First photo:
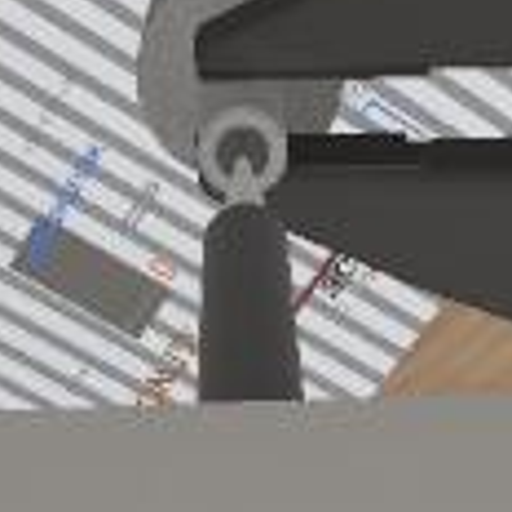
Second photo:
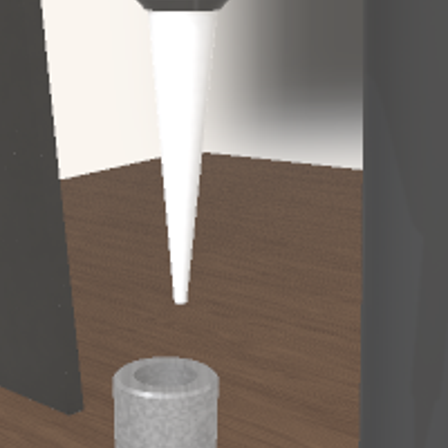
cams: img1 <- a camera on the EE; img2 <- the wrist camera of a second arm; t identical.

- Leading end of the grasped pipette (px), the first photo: (242, 161)
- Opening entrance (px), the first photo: (242, 153)
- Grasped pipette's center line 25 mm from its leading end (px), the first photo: (245, 231)
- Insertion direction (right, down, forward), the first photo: [-0.01, -0.49, 0.87]
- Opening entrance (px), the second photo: (165, 374)
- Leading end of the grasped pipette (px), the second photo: (180, 301)
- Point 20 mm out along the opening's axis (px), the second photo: (165, 187)
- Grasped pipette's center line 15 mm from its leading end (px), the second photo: (181, 153)
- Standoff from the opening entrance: 8.2 mm
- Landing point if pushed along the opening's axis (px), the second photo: (179, 374)
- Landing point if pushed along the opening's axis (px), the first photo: (242, 141)

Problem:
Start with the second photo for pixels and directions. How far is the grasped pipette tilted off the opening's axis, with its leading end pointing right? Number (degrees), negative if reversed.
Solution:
0
